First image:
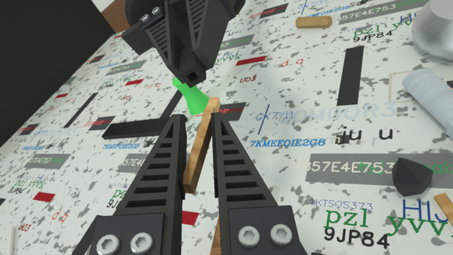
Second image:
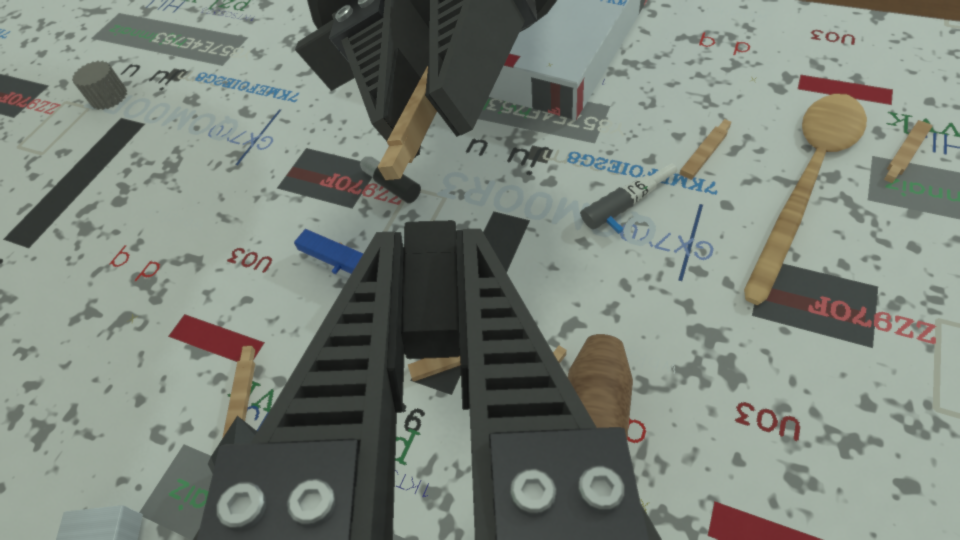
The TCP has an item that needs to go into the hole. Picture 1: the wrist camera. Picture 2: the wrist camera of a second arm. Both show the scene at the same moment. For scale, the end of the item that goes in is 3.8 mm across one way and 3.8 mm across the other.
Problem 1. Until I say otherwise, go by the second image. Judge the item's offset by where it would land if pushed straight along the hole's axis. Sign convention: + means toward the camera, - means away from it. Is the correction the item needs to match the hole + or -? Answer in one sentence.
The correction is +.

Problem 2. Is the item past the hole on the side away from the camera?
Yes

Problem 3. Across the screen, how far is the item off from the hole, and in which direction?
9 mm to the left

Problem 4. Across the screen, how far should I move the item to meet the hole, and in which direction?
9 mm to the right

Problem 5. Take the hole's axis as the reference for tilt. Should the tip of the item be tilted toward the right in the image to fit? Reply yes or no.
yes

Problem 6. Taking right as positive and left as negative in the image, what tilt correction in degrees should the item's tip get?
18°

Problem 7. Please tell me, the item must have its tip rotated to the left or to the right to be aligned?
To the right.
